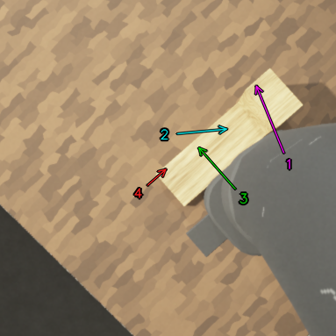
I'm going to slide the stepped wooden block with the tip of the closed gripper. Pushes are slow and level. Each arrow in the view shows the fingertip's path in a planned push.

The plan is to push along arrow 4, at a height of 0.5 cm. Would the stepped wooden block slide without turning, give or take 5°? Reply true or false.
true
